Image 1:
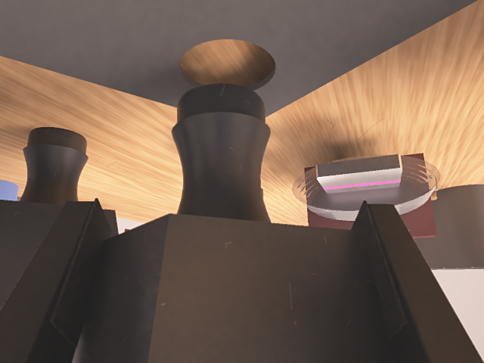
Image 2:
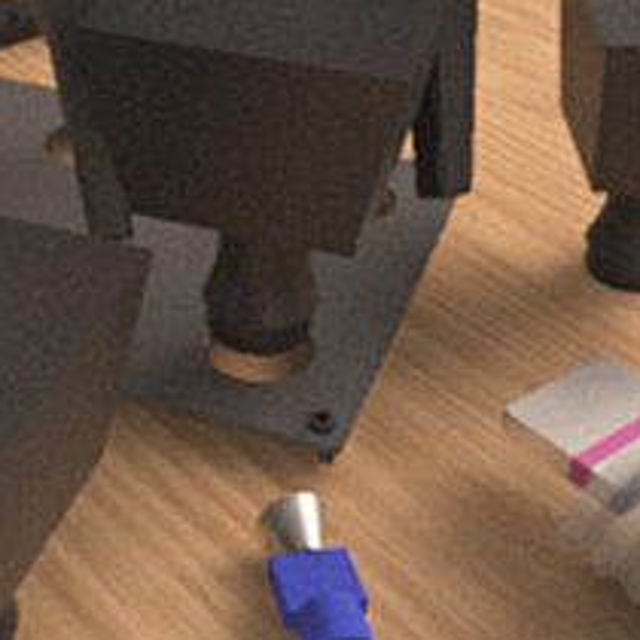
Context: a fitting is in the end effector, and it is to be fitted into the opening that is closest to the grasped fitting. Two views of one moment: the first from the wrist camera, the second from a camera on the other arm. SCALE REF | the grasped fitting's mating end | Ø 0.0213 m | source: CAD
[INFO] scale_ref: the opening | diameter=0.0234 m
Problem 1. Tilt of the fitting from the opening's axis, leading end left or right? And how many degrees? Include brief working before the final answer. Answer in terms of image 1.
Leading end at [221, 105]
50 mm back along its center line: [223, 324]
If it were straight, that would be at [221, 324]
The difference has a component of 2.2 px right
At about 4.86 px/mm, that's 2.2 / 4.86 = 0.5 mm
Its tail end leans asin(0.5 / 50) = 1° that way, so its leading end points left
=> left, 1°
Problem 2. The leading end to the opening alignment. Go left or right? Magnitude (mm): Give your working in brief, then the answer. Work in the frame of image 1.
Leading end at [221, 105], opening at [227, 70]
Gap along the axis ≈ 7.7 mm
Pushed straight in, it lands at [221, 78]
Its miss has a component of 6.6 px left
Scale that way ≈ 4.04 px/mm
Offset = 6.6 / 4.04 = 1.6 mm
=> right, 1.6 mm
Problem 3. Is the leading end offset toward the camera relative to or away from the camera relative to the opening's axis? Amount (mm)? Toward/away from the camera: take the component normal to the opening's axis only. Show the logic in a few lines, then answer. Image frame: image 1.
Image 1: leading end at [221, 105], opening at [227, 70]
Image 2: leading end at [258, 326], opening at [260, 346]
Let g be the gap along the axis, d the offset away from image 1's camera, and s the offset to the right in image 1
s ≈ -1.6 mm
In image 1 it looks 8.3 mm out along the axis: 0.84 g + 0.54 d + 0.01 s = 8.3
In image 2 it looks 4.0 mm out along the axis: 0.8 g - 0.57 d + 0.18 s = 4.0
Solving: g = 7.7 mm, d = 3.3 mm
=> away, 3.3 mm
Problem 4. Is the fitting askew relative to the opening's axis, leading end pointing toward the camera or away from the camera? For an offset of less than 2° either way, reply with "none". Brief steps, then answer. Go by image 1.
Leading end at [221, 105]
50 mm back along its center line: [223, 324]
If it were straight, that would be at [221, 324]
The difference has a component of 0.5 px toward the camera
At about 0.66 px/mm, that's 0.5 / 0.66 = 0.8 mm
Its tail end leans asin(0.8 / 50) = 1° that way, so its leading end points away from the camera
=> none
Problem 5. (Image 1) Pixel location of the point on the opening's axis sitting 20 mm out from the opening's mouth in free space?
[228, 147]
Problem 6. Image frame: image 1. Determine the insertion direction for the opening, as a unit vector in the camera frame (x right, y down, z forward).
[-0.01, -0.96, 0.27]
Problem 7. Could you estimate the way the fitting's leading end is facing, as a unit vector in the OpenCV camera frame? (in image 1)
[-0.02, -0.96, 0.29]
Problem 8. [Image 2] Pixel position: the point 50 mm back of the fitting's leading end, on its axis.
[274, 96]
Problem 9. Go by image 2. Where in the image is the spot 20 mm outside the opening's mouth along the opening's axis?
[265, 265]
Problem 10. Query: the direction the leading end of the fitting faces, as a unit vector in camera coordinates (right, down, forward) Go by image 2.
[-0.03, 0.80, 0.60]
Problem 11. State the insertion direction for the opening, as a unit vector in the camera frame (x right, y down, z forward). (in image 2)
[-0.03, 0.79, 0.61]
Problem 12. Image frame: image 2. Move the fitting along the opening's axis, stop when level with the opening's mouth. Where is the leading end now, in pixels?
[256, 357]
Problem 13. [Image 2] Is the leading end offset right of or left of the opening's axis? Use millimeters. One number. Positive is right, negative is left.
-0.6
